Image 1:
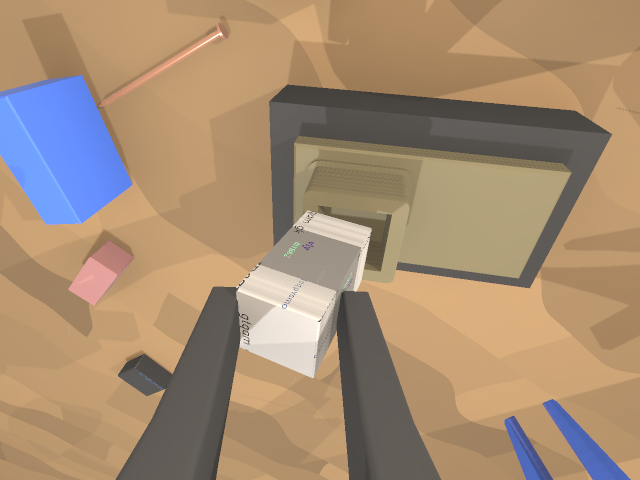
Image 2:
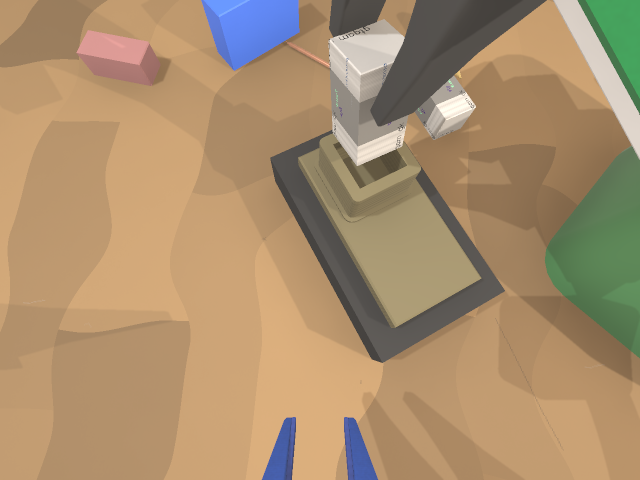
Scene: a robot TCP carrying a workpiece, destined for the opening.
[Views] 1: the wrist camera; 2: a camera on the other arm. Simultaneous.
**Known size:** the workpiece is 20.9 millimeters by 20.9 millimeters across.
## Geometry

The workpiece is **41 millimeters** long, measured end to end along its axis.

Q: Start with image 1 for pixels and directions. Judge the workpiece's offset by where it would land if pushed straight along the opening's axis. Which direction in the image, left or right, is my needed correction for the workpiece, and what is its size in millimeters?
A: Right, 4.6 mm
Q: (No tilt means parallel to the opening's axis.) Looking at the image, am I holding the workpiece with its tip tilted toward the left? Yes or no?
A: No
